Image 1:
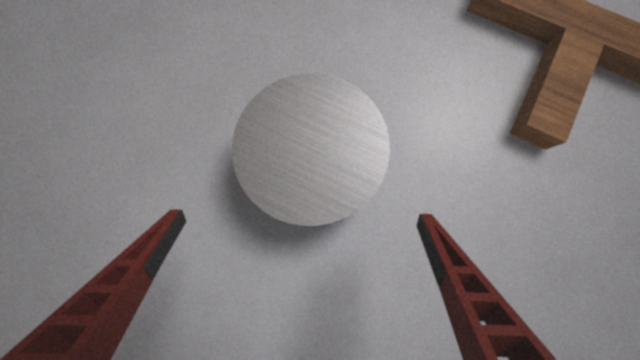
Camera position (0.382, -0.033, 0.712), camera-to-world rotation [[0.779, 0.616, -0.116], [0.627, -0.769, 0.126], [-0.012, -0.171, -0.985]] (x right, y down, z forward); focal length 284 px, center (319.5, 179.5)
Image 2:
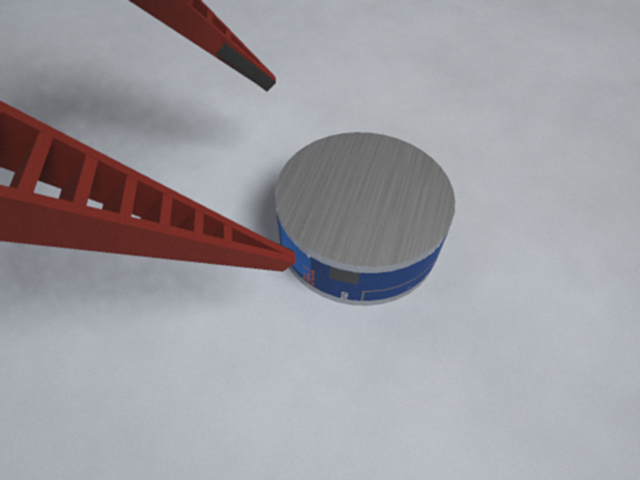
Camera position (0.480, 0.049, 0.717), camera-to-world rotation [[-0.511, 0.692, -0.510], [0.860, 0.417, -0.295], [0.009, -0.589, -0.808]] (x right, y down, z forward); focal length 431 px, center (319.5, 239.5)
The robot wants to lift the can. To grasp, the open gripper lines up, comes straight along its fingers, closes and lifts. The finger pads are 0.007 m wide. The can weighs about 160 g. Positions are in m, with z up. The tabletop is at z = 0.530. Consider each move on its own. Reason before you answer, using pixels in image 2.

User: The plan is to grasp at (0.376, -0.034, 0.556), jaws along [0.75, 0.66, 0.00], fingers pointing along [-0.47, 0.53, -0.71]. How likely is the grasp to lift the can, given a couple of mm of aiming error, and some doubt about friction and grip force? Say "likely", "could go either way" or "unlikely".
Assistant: Open fingertips: (268, 145) and (295, 309)
Their height above the table: 0.026 m
Way in: clear.
The fingers overlap it by 0.005 m from their tips.
They only catch its edge, so the first finger pushes it aside.
Answer: unlikely

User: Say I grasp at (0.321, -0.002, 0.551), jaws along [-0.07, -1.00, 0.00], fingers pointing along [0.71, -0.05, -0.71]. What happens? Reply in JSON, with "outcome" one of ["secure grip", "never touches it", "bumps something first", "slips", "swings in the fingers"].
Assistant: Open fingertips: (309, 140) and (476, 220)
Their height above the table: 0.021 m
Way in: clear.
The fingers overlap it by 0.020 m from their tips.
They meet a corner or a slope.
That's too steep for friction to hold.
Answer: {"outcome": "slips"}
